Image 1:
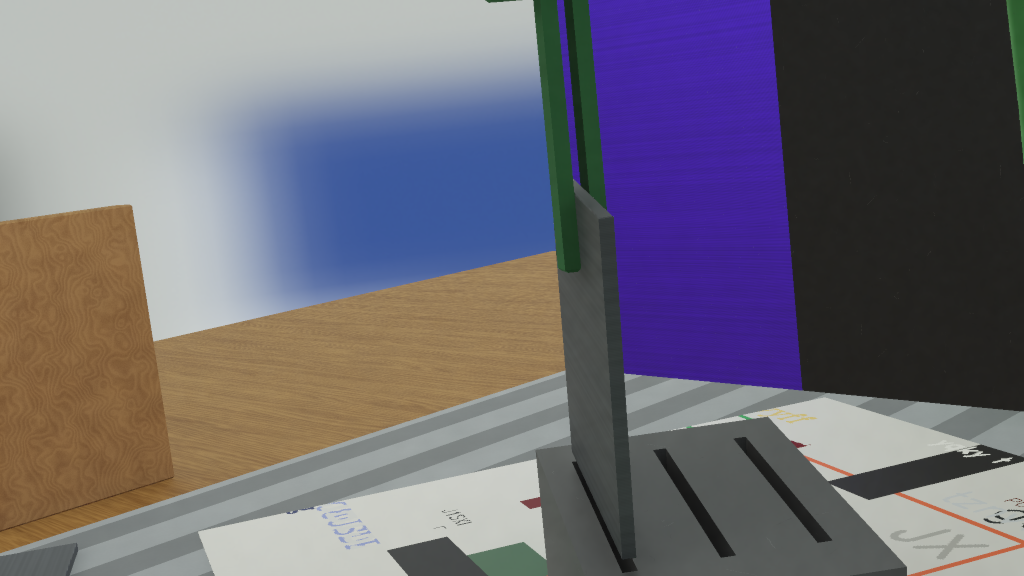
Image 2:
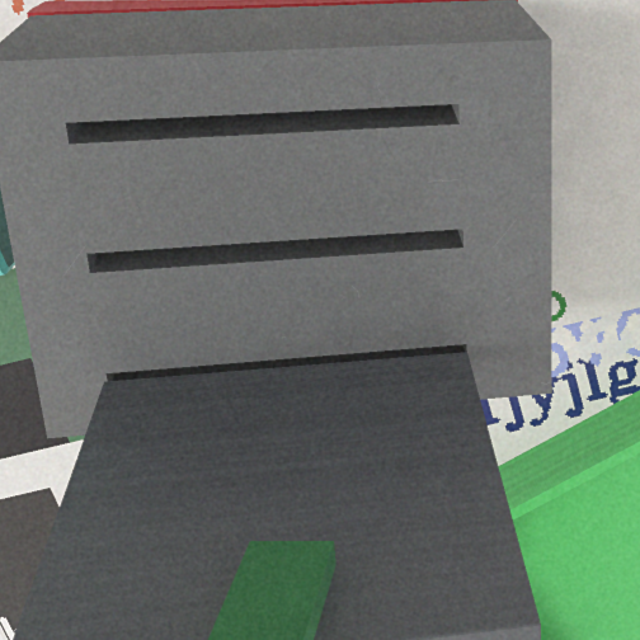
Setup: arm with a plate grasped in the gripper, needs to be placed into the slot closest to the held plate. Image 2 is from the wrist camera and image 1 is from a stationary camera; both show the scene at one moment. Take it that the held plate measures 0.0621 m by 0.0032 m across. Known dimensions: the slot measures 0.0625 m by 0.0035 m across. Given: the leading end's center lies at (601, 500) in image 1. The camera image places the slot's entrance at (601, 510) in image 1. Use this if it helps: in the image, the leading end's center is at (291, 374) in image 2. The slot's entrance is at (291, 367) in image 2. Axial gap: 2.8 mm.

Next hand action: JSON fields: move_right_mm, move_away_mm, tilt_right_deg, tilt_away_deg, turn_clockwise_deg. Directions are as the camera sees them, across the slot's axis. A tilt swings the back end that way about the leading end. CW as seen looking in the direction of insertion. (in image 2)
{"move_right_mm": 0.1, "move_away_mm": 0.1, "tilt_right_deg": 0, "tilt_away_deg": 1, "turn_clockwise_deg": 0}
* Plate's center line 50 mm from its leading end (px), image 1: (586, 302)
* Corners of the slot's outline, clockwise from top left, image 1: (571, 461), (584, 460), (638, 570), (622, 573)
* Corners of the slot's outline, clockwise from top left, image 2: (106, 373), (466, 344), (467, 361), (109, 391)
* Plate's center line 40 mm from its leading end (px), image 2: (285, 497)
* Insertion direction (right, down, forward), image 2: [-0.18, -0.38, 0.91]
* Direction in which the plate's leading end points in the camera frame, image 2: [-0.18, -0.37, 0.91]
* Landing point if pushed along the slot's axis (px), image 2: (291, 366)
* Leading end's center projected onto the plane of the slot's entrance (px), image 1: (601, 510)
